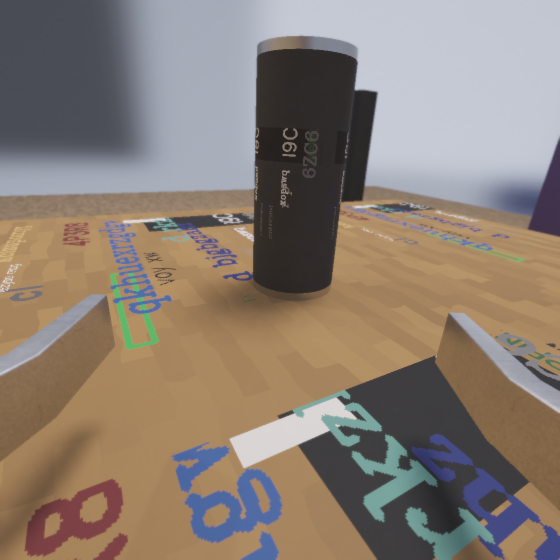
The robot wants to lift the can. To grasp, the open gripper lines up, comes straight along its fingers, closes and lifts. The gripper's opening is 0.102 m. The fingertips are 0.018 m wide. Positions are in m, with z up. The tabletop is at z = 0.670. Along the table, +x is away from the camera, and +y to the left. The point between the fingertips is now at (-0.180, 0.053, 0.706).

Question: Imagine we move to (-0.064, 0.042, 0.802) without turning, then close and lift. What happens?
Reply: It's held firmly, and lifts cleanly.

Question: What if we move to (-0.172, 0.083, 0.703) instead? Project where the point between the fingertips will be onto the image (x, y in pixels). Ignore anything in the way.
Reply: (186, 323)

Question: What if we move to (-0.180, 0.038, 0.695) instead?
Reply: (321, 363)

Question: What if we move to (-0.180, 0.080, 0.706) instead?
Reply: (187, 326)

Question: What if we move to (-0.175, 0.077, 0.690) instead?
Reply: (201, 360)

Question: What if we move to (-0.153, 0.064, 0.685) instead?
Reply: (247, 339)

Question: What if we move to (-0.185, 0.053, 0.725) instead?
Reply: (279, 280)

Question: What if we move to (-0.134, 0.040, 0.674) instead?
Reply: (301, 339)
